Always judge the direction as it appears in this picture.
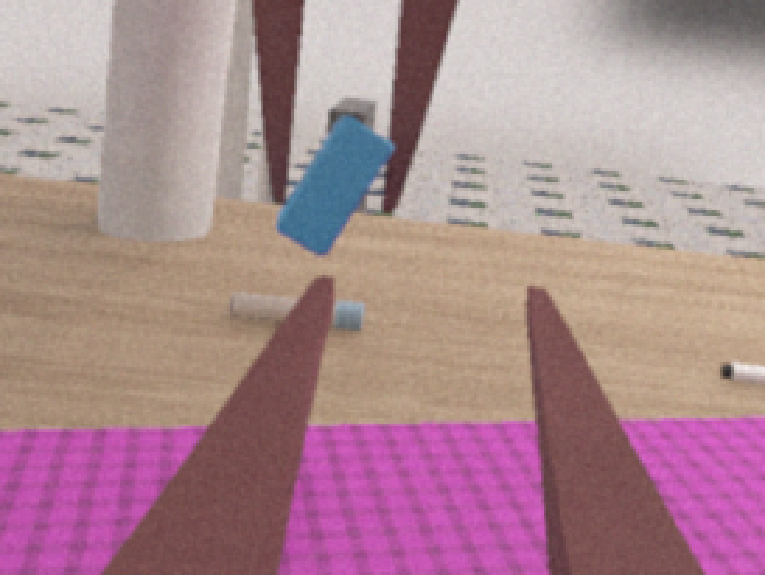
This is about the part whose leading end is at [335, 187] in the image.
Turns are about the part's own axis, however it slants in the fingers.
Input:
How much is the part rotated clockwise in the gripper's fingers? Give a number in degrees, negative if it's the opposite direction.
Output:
+27
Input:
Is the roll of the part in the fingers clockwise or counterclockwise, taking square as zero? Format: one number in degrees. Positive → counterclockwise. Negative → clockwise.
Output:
-27
